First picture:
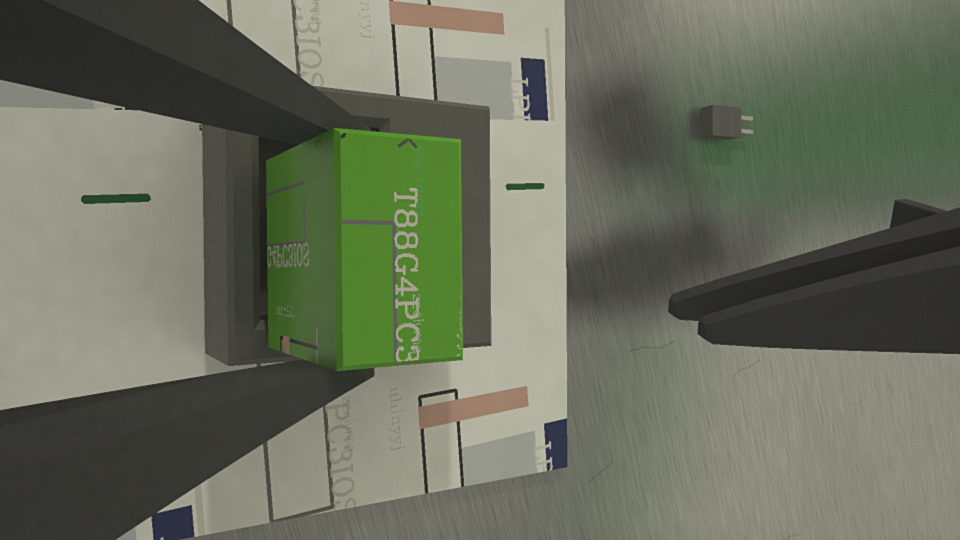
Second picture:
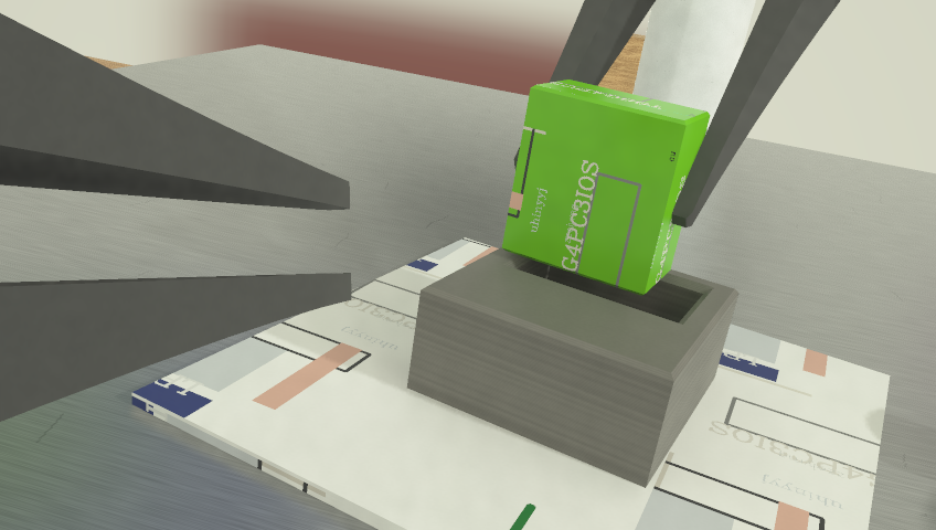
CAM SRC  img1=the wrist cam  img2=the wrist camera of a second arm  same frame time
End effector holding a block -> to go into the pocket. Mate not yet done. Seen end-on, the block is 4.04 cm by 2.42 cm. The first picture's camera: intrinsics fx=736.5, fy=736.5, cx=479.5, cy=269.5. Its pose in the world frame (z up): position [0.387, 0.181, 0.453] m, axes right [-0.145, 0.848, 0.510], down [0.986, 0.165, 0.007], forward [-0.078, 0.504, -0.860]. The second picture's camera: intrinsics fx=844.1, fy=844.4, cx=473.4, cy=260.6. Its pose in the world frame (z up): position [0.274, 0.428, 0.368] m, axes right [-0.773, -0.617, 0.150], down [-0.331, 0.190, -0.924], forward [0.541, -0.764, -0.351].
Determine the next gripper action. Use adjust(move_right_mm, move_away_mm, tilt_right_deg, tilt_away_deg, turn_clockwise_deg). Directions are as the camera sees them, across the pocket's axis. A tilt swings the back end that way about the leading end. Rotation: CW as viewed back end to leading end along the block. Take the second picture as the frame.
adjust(7.1, -3.8, 0, 0, 0)
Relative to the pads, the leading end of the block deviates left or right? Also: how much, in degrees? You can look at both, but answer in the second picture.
Right, 1 deg
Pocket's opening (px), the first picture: (325, 219)
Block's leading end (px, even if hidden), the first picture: (320, 254)
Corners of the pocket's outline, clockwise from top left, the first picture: (260, 115), (382, 126), (384, 314), (262, 320)
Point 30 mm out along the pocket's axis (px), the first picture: (376, 211)
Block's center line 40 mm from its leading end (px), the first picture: (391, 250)
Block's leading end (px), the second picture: (586, 261)
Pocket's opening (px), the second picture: (610, 276)
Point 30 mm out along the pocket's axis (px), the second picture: (634, 168)
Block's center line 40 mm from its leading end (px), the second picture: (617, 117)
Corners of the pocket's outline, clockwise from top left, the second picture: (512, 264), (554, 240), (705, 287), (677, 319)
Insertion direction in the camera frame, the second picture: [-0.15, 0.92, 0.35]
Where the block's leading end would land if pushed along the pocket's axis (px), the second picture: (585, 266)
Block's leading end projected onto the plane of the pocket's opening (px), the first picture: (318, 254)
